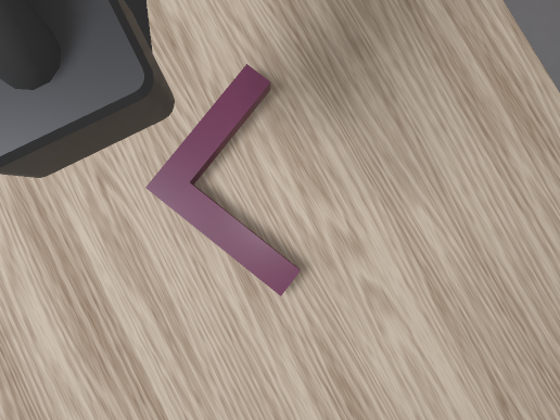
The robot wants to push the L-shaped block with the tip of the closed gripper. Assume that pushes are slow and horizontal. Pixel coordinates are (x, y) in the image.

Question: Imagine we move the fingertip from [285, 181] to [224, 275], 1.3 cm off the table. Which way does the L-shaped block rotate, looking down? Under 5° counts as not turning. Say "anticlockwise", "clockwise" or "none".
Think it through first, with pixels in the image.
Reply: In the image, it goes mostly down.
The center of mass is at [222, 183].
The push's line passes right of the center of mass.
Pushing down, right of the center of mass, turns it clockwise.
Answer: clockwise
